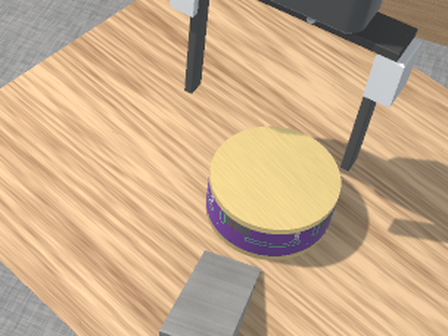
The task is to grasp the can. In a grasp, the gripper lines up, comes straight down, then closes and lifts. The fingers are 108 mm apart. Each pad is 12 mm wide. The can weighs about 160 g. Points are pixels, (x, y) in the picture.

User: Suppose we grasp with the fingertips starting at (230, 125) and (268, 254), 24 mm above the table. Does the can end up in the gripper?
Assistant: Yes
